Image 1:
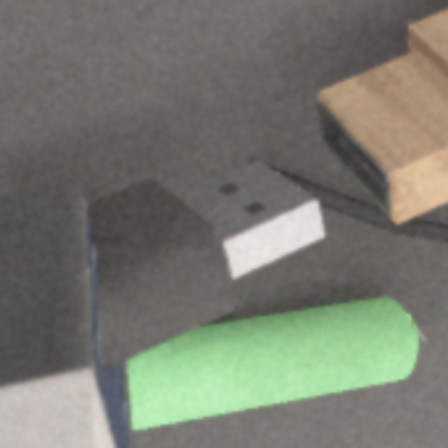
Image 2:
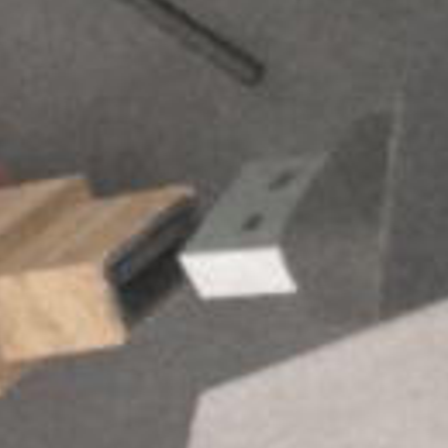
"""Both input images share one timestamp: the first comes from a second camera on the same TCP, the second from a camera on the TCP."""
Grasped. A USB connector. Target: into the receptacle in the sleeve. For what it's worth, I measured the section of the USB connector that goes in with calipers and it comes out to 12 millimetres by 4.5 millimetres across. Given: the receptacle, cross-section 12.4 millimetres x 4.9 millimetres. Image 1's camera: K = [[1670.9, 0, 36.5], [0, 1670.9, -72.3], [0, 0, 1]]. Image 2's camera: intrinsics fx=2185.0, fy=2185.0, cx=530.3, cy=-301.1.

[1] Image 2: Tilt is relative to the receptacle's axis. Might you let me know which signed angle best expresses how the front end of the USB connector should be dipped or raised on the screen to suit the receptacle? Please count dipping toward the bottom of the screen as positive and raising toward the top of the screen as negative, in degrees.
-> +4°
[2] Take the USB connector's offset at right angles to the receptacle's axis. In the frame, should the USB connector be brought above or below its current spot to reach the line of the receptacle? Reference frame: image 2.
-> Below
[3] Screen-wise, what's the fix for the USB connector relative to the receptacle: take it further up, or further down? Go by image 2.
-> Take it further down on the screen.
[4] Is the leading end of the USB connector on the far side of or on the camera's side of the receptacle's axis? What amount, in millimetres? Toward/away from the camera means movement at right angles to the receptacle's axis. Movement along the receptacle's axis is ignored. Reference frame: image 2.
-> camera's side, 0.5 mm
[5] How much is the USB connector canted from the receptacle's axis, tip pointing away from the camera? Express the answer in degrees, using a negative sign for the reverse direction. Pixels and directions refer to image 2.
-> 2
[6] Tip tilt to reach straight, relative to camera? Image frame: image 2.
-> 2° toward the camera.
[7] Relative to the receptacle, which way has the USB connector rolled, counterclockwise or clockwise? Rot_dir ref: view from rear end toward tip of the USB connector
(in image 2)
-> counterclockwise
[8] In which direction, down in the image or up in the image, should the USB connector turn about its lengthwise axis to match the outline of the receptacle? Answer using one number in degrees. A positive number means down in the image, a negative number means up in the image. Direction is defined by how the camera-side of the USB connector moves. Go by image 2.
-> -14
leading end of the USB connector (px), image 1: (292, 196)
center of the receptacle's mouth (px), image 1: (353, 157)
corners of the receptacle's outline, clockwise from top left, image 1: (321, 108), (384, 174), (387, 209), (325, 142)
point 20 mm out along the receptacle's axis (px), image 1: (184, 230)
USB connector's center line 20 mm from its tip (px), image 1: (124, 271)
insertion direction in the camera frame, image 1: [0.91, -0.34, 0.23]
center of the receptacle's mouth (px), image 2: (159, 260)
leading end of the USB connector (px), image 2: (224, 228)
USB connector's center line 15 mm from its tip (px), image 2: (371, 215)
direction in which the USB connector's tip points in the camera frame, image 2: [-0.85, 0.19, 0.50]
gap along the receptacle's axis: 7.5 mm
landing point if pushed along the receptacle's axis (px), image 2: (153, 240)
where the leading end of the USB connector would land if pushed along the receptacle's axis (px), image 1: (354, 169)
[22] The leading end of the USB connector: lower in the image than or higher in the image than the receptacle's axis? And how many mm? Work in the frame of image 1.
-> lower, 1.1 mm
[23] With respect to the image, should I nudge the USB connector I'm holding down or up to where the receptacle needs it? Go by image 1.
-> up
